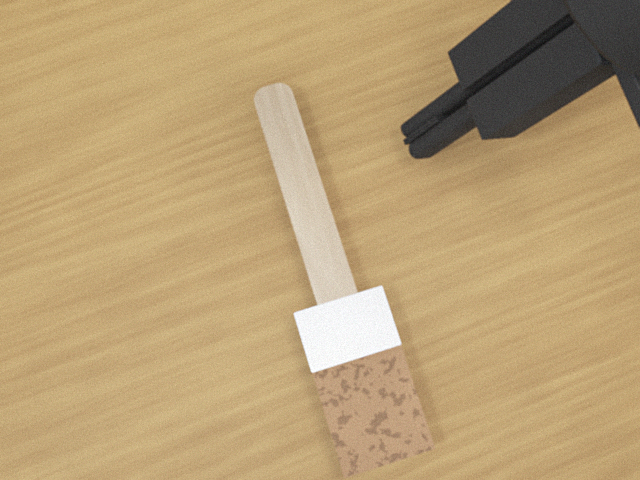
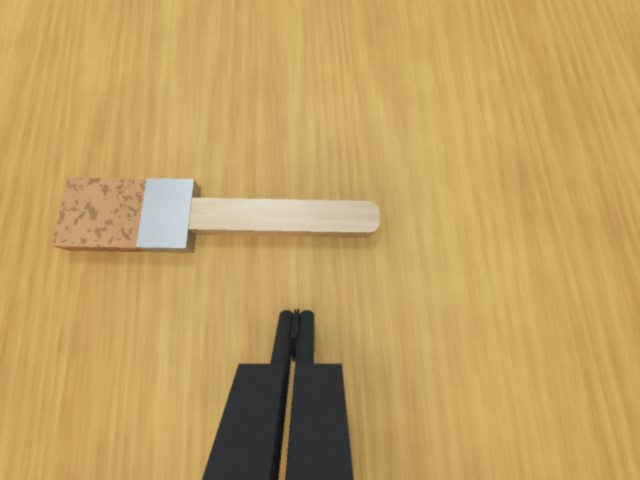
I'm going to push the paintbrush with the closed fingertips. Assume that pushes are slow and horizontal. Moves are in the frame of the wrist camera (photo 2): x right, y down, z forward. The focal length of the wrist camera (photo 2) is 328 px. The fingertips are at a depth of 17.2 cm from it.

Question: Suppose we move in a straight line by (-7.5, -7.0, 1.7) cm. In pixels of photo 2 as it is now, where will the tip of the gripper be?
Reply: (169, 191)

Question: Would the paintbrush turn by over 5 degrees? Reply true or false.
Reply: false
